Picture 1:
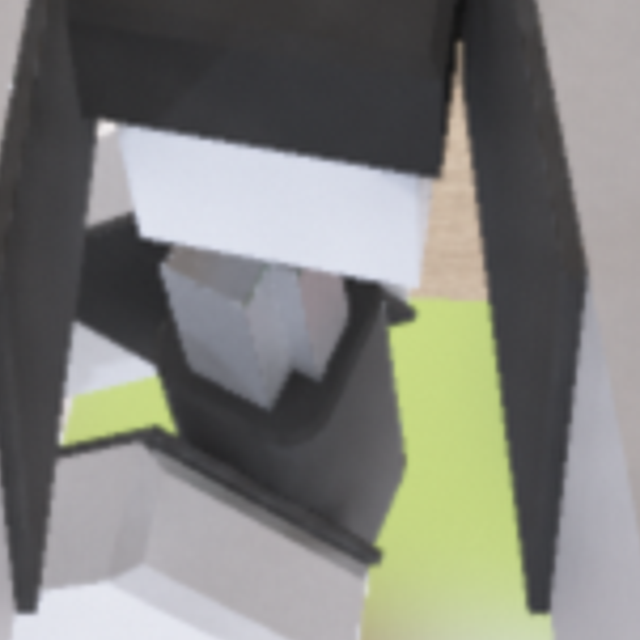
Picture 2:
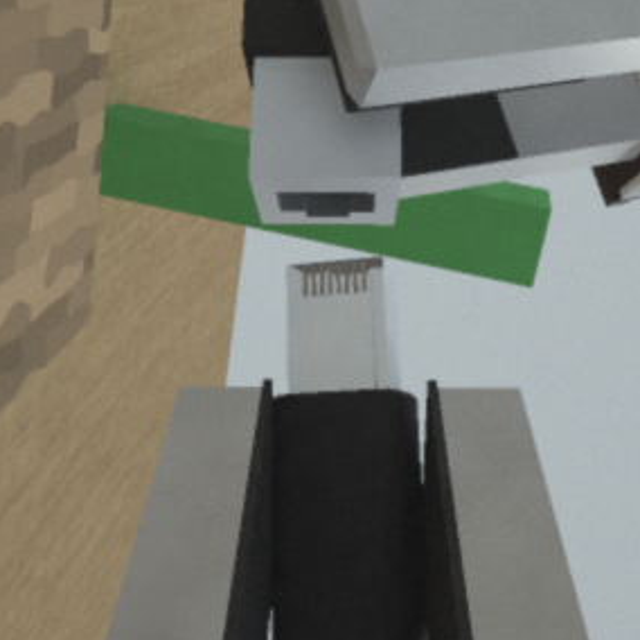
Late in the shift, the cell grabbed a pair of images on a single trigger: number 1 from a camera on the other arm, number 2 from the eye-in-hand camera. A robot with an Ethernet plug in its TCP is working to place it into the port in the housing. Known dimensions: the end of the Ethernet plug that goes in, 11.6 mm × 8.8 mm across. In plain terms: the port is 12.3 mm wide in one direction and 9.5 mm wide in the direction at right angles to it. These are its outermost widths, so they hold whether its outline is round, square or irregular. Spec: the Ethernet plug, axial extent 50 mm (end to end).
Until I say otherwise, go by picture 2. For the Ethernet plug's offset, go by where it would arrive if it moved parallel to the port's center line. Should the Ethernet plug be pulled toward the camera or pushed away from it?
pushed

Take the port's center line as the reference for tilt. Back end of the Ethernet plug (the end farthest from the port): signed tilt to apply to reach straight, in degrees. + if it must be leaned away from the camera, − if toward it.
-3°

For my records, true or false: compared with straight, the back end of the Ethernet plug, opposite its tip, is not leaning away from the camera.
False

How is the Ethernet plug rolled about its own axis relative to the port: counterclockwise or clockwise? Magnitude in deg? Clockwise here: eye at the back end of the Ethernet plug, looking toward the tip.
counterclockwise, 16°

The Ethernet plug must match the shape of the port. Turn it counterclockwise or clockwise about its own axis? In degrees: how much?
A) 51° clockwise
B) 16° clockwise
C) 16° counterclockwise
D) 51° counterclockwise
B

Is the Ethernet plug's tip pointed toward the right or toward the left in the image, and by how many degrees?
Toward the left, 2°

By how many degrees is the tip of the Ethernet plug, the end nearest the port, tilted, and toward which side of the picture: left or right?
2° to the left

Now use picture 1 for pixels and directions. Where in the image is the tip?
(243, 211)

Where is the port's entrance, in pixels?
(306, 124)

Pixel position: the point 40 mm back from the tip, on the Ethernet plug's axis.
(301, 462)

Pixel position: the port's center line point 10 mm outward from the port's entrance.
(312, 197)

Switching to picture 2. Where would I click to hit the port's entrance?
(326, 202)

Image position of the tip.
(341, 265)

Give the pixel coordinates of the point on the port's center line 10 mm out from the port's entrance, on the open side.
(325, 278)

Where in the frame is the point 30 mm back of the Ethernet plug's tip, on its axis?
(350, 536)

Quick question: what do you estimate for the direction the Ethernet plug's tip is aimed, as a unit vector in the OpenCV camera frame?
[-0.04, -0.95, 0.30]

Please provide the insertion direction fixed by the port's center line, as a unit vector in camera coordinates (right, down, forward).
[0.00, -0.93, 0.35]

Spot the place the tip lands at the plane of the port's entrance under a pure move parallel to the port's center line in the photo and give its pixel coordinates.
(342, 190)

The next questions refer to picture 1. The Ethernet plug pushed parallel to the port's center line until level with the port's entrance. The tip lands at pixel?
(233, 142)

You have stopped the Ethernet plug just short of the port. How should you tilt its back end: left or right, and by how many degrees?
Left, 3°

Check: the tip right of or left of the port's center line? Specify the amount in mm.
left, 5 mm

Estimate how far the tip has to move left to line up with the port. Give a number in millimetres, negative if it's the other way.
-5

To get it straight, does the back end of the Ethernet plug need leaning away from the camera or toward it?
Away from the camera
